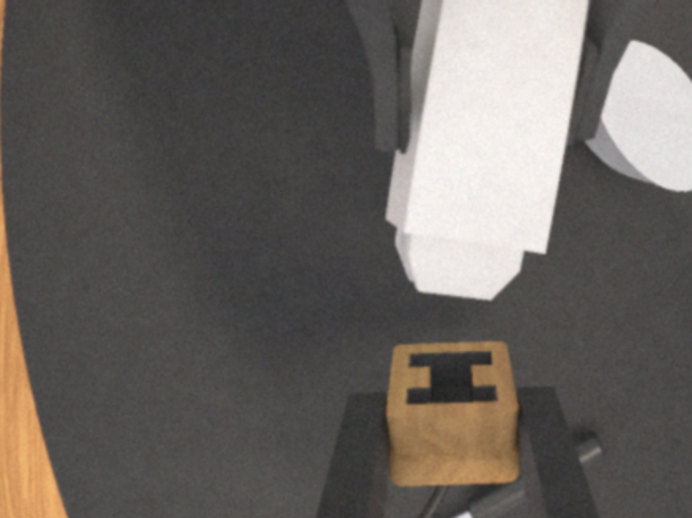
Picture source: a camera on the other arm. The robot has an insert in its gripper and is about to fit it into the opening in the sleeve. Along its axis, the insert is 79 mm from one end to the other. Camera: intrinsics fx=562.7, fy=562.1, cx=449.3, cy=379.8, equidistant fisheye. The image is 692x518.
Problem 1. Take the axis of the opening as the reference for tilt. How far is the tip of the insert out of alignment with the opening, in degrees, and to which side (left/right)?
11 degrees, left
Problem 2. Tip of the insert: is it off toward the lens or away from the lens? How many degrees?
Toward the lens, 17°
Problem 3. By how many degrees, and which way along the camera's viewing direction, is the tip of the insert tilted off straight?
17° toward the camera
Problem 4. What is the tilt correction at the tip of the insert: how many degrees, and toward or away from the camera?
17° away from the camera
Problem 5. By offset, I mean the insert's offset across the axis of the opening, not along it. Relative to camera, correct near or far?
Far
